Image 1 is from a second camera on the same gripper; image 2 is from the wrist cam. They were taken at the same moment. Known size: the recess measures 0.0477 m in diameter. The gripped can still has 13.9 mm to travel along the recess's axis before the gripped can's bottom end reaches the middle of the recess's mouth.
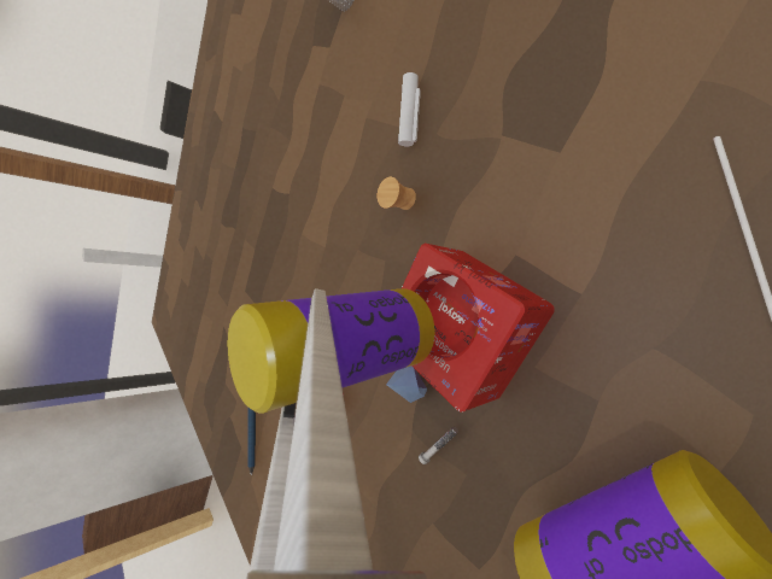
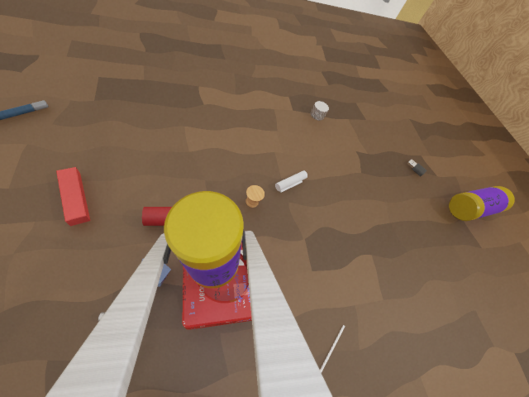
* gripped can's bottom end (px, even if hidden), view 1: (407,326)
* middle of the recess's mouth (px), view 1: (438,315)
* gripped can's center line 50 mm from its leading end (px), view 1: (332,341)
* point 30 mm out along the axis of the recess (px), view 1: (402,316)
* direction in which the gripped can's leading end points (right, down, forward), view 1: [0.72, -0.08, 0.68]
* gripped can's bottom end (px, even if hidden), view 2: (214,263)
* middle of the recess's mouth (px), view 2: (225,272)
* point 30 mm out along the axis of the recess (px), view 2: (229,264)
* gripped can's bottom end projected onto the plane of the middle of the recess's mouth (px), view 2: (213,267)
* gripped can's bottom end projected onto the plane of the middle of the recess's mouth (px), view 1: (423,325)
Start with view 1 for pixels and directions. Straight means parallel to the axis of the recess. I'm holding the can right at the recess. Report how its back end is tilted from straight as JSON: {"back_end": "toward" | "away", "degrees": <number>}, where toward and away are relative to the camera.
{"back_end": "away", "degrees": 2.9}
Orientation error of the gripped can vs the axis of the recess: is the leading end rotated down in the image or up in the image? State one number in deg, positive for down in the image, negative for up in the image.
-6.2
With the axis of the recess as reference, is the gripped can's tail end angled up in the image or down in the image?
down
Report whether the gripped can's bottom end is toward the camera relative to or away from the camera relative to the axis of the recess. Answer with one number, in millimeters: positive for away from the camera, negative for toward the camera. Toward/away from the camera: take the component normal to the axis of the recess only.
11.3
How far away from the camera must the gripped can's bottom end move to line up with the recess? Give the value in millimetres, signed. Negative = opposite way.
-11.3
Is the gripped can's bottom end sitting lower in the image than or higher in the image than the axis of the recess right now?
lower
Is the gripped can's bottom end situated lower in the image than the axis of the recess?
yes
